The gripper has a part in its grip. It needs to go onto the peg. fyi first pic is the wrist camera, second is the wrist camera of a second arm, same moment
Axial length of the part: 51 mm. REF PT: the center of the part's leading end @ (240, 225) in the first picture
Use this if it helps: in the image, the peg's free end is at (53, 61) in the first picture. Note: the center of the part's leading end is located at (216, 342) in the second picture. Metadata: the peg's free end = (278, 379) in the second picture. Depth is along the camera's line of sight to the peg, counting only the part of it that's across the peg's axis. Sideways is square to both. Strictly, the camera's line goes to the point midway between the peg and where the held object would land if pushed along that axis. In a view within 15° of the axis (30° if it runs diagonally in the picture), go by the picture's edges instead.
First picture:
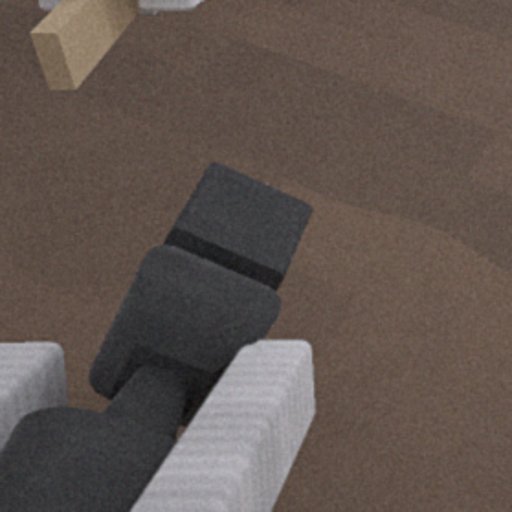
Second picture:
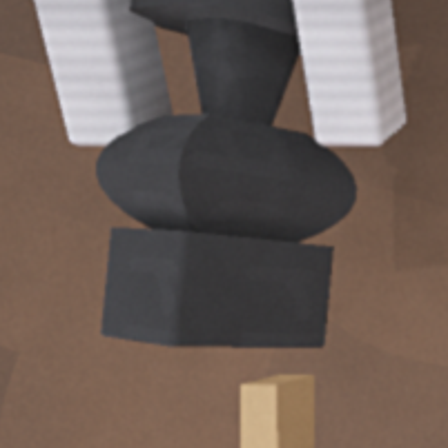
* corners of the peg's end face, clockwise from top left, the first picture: (29, 32), (56, 32), (75, 89), (49, 89)
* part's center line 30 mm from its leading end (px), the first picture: (119, 463)
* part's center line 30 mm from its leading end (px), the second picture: (244, 45)
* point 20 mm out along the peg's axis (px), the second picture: (276, 128)
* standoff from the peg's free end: 1.1 mm
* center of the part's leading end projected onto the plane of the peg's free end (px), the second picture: (216, 352)
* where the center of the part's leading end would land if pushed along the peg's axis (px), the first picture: (243, 219)

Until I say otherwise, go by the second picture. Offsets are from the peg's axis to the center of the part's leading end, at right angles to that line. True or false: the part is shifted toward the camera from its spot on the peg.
False

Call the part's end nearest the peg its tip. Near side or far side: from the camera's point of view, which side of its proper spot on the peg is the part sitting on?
Far side

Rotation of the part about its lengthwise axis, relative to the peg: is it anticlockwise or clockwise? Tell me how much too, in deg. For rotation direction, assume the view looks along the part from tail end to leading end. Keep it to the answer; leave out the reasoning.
clockwise, 31°

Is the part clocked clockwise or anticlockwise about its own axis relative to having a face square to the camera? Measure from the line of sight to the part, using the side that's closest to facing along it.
anticlockwise

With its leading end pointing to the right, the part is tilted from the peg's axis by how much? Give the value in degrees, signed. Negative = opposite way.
-5

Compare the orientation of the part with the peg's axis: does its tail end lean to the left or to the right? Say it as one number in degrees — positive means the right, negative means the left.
5

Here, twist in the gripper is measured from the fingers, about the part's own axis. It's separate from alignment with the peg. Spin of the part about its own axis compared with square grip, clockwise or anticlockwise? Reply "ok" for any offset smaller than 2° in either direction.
clockwise
